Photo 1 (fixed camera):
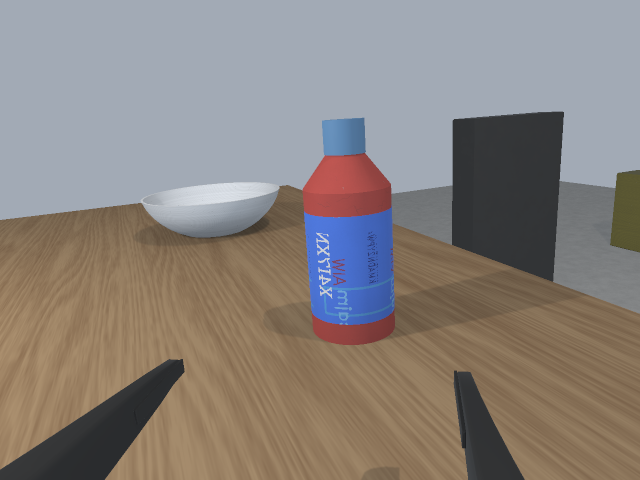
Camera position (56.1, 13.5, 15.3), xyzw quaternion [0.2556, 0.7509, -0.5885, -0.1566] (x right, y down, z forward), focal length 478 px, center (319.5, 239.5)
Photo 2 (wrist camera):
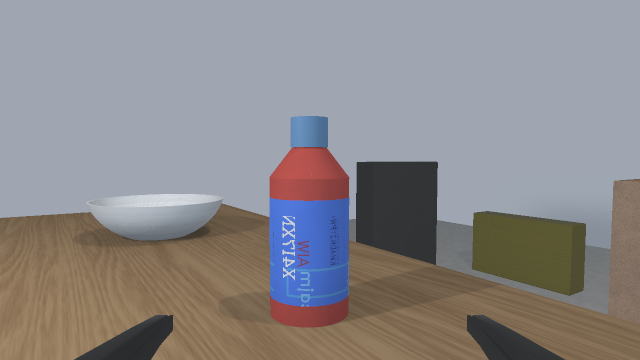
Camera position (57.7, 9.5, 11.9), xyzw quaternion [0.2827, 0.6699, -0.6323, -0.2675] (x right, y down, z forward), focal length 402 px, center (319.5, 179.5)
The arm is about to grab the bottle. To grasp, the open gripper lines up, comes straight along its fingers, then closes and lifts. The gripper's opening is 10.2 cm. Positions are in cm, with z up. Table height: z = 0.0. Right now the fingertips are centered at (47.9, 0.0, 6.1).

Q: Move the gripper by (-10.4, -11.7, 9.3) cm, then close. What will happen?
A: The fingers miss it, and close on air.

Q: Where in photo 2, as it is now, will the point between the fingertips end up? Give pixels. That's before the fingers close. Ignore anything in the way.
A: (304, 107)

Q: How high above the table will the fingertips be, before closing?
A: 15.4 cm

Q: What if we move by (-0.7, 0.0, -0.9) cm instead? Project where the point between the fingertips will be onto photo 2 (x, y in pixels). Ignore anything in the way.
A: (333, 341)

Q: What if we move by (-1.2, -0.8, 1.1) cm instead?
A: (326, 278)

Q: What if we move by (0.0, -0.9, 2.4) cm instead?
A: (302, 249)

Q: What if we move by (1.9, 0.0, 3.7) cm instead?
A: (276, 224)
